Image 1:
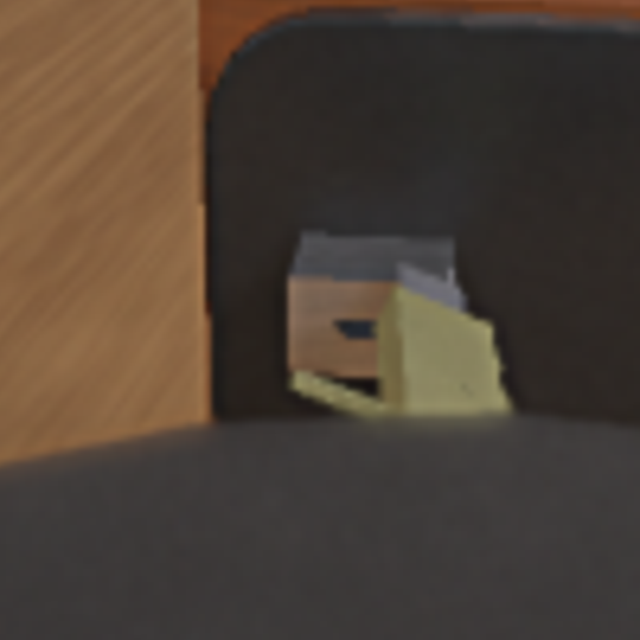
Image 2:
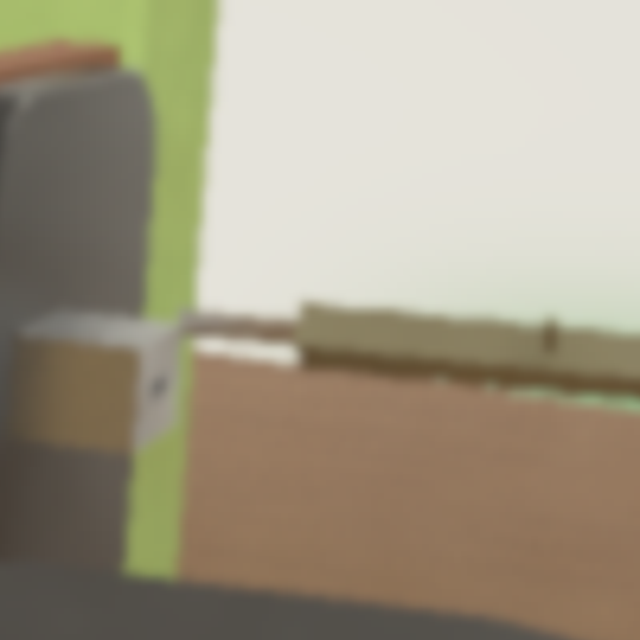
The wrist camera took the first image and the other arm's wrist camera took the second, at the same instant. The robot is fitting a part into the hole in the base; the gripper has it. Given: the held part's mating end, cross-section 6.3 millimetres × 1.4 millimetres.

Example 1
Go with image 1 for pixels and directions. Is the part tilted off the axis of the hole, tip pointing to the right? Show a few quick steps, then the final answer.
Tip at [427, 281]
20 mm back along its center line: [438, 367]
If it were straight, that would be at [415, 367]
The difference has a component of 23.2 px to the right
At about 12.01 px/mm, that's 23.2 / 12.01 = 1.9 mm
Its back end leans asin(1.9 / 20) = 5° that way, so its tip points to the left
Answer: no
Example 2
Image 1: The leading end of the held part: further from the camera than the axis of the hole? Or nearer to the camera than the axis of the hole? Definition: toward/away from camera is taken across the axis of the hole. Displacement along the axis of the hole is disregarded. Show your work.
Image 1: tip at [427, 281], hole at [369, 329]
Image 2: tip at [182, 323], hole at [158, 387]
Let g be the gap along the axis, d the offset away from image 1's camera, and s the offset to the right in image 1
s ≈ 4.5 mm
In image 1 it looks -5.4 mm out along the axis: 0.39 g + 0.92 d - 0.03 s = -5.4
In image 2 it looks 1.5 mm out along the axis: 0.97 g + 0.01 d + 0.23 s = 1.5
Solving: g = 0.5 mm, d = -6.0 mm
Answer: nearer
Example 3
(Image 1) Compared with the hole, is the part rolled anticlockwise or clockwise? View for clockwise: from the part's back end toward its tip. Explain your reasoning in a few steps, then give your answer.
Across its tip, its midline runs from [397, 268] to [456, 293]
Matched to the hole, that would run from [394, 281] to [459, 281]
So it's rolled about 24° clockwise
Answer: clockwise
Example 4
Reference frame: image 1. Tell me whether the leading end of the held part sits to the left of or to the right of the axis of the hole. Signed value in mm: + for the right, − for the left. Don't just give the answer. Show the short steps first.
Tip at [427, 281], hole at [369, 329]
Gap along the axis ≈ 0.5 mm
Pushed straight in, it lands at [427, 279]
Its miss has a component of 48.7 px to the right
Scale that way ≈ 10.76 px/mm
Offset = 48.7 / 10.76 = 4.5 mm
Answer: +4.5
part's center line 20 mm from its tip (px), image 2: [395, 344]
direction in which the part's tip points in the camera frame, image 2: [-0.98, -0.11, 0.16]
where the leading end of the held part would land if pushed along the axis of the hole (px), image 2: [177, 323]
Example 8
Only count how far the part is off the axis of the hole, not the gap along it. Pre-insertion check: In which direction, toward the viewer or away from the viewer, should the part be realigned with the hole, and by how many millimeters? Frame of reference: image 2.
Toward the viewer, 4.3 mm
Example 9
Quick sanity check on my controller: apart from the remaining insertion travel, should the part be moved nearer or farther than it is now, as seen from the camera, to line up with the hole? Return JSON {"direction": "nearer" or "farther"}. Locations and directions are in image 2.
{"direction": "nearer"}
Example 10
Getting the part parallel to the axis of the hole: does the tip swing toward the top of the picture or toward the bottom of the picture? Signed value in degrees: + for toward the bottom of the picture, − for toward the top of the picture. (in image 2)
-1
